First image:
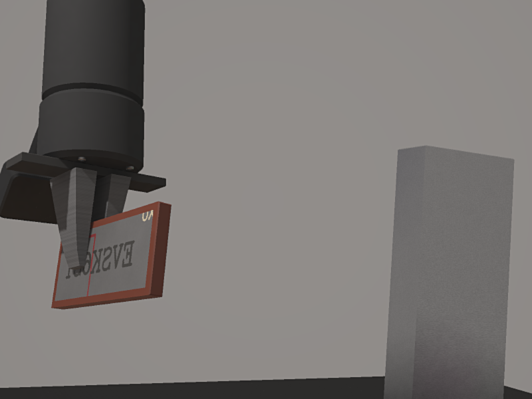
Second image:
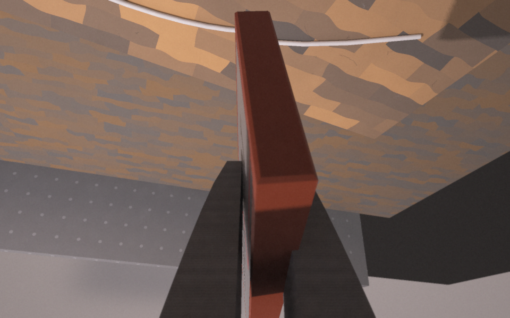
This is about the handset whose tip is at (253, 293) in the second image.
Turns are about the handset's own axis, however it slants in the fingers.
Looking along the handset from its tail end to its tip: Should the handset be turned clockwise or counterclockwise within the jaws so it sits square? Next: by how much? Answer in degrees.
5° clockwise
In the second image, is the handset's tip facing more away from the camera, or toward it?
away
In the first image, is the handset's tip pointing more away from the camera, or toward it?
toward
